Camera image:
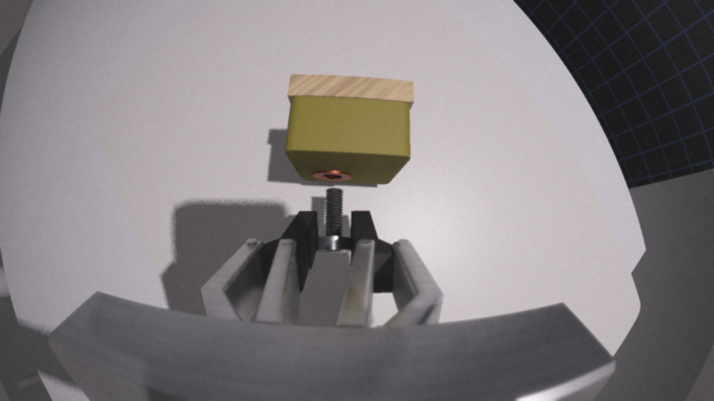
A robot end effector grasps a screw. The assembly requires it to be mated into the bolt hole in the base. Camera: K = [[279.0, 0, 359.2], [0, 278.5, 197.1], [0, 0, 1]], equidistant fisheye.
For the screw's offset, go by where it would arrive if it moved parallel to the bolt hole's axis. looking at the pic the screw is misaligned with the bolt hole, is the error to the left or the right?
to the right
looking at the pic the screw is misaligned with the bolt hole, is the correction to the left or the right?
to the left
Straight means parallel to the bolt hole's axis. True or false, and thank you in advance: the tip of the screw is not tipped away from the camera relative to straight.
False
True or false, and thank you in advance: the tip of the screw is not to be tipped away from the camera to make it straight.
True
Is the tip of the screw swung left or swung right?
It's swung left.
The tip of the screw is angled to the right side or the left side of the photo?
It is angled to the left side.
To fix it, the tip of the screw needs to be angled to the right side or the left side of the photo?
It needs to be angled to the right side.
